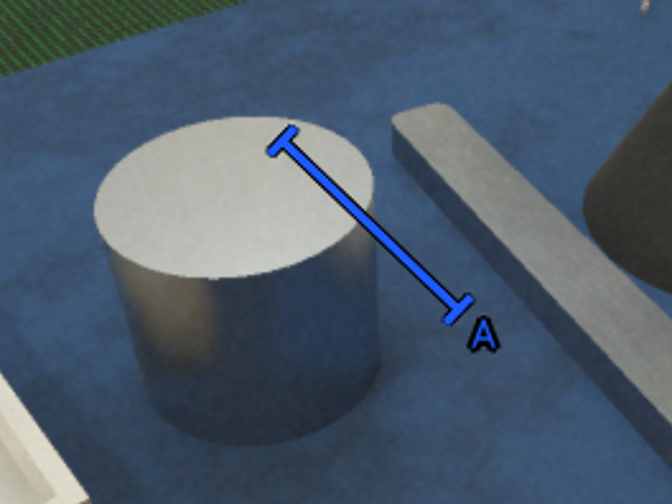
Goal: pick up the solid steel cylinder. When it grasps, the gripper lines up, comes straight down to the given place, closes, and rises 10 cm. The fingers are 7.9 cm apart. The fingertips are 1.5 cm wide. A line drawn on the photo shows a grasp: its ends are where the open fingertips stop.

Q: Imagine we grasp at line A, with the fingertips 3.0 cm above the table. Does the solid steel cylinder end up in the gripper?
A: No.
